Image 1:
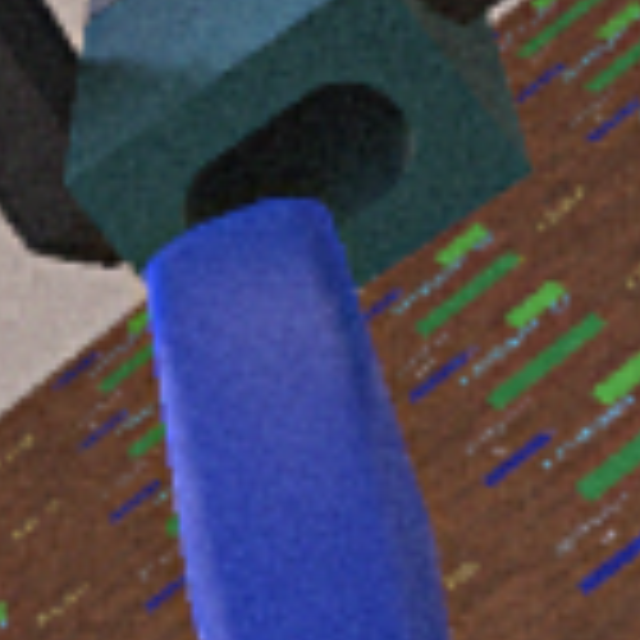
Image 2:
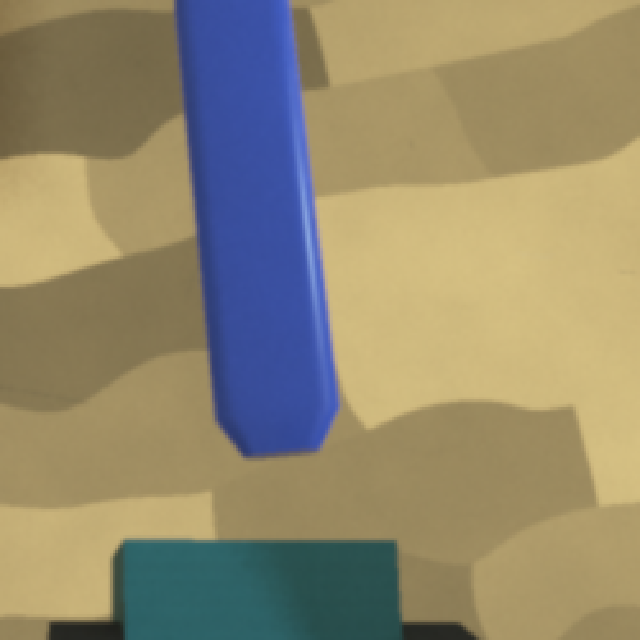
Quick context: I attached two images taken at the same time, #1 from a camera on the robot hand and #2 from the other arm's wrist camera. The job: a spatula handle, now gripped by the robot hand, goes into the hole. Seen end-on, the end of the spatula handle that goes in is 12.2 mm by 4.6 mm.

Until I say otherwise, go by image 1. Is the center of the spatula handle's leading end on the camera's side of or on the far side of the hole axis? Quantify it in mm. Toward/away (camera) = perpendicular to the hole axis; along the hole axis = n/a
Far side, 0.2 mm
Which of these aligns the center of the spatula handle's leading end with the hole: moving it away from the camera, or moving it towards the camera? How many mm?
Towards, 0.2 mm
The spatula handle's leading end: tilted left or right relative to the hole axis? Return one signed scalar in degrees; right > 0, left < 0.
-4
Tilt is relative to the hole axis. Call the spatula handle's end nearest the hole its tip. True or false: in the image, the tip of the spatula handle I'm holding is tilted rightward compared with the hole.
False
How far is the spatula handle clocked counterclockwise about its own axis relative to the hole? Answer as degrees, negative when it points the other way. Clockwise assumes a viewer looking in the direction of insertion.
-15
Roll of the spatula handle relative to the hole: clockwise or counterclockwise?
Clockwise
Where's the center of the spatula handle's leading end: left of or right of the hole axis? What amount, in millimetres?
Left, 4.1 mm
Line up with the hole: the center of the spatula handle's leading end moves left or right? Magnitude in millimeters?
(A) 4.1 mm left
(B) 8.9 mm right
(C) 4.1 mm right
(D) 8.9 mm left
C
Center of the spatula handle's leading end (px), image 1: (234, 234)
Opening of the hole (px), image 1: (297, 178)
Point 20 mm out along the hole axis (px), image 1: (305, 293)
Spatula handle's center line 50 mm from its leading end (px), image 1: (315, 587)
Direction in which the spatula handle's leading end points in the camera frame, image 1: [0.01, -0.30, 0.95]
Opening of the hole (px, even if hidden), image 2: (244, 549)
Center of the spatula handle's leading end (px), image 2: (281, 454)
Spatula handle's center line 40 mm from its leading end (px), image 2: (239, 80)
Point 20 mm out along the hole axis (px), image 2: (238, 350)
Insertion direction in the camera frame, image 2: [0.00, 0.98, -0.21]
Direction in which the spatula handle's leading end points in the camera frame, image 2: [0.06, 0.97, -0.24]
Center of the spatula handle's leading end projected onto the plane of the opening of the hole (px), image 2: (285, 547)
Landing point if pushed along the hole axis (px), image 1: (233, 184)
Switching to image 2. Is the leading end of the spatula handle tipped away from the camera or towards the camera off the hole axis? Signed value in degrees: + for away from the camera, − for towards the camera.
-1
